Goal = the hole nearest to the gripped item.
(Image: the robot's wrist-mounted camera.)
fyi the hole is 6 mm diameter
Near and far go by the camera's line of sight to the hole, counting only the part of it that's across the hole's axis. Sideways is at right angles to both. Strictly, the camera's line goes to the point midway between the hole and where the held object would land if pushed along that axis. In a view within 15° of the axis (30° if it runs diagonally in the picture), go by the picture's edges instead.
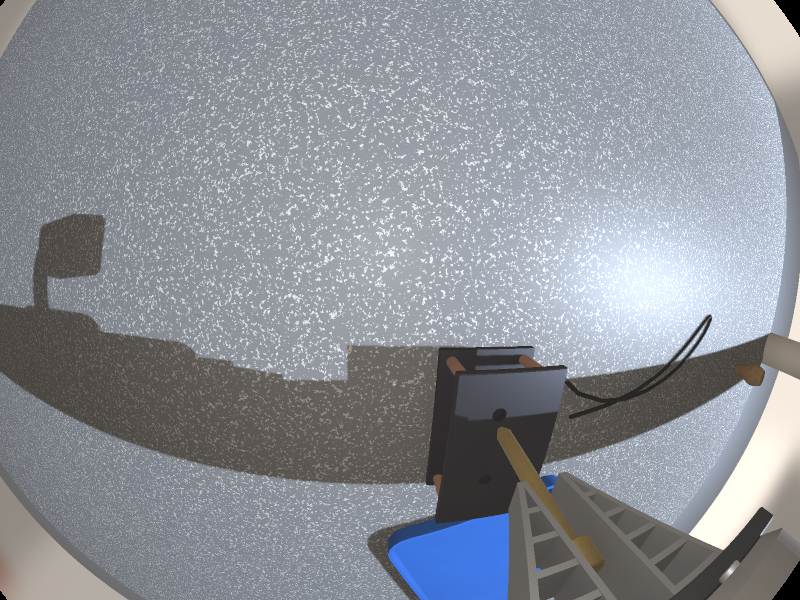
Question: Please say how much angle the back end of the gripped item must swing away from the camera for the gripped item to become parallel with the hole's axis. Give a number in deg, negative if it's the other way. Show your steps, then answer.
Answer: Tip at x=500, y=429
30 mm back along its center line: x=535, y=488
If it were straight, that would be at x=538, y=482
The difference has a component of 3.4 px farther from the camera
At about 1.94 px/mm, that's 3.4 / 1.94 = 1.8 mm
Its back end leans asin(1.8 / 30) = 3° that way, so its tip points closer to the camera
Final answer: -3
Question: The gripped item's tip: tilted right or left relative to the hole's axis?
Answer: right
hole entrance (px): x=499, y=415
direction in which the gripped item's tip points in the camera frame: [-0.05, -0.22, 0.97]
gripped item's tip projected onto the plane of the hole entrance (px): x=492, y=418
